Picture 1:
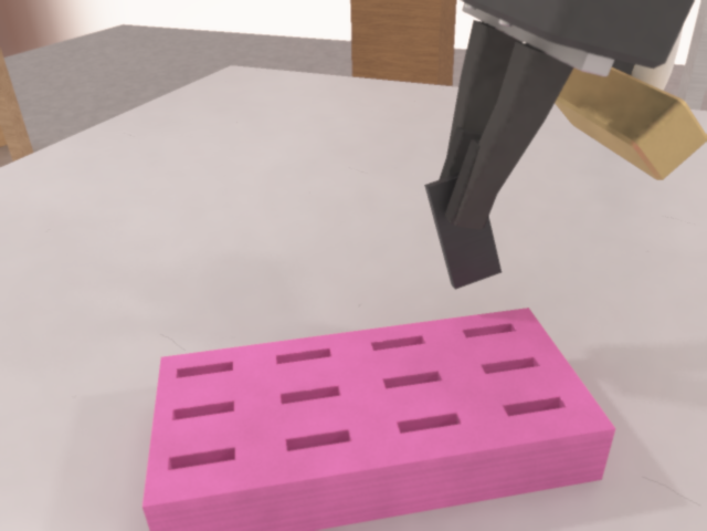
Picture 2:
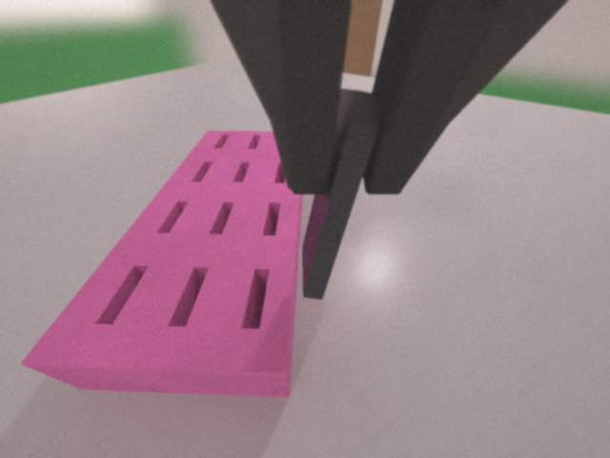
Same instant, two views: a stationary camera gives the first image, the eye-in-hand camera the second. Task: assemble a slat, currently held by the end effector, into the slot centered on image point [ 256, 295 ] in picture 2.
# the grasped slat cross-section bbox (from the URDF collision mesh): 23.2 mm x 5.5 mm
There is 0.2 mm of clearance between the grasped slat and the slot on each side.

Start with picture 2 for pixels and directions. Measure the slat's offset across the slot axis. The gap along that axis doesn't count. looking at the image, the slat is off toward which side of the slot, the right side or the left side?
the right side
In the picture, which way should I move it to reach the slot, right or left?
left
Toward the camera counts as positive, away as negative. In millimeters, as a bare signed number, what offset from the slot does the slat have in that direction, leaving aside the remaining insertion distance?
3
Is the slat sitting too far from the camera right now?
No
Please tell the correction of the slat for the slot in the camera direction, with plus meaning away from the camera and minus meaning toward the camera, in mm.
+3 mm
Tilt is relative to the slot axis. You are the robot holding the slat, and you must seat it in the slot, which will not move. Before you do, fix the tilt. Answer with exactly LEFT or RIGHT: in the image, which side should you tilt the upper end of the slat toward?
LEFT
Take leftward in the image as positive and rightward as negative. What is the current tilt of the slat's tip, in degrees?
13°
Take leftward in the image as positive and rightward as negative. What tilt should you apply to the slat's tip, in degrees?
-13°
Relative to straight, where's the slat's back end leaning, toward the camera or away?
It's leaning away from the camera.
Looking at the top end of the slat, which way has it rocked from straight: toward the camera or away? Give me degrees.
Away from the camera, 11°
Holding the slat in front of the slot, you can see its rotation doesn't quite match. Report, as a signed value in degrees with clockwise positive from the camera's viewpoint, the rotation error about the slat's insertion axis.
-2 degrees
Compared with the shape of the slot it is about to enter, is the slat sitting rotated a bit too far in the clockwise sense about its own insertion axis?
No
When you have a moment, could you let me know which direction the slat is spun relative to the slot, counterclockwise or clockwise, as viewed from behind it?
Counterclockwise
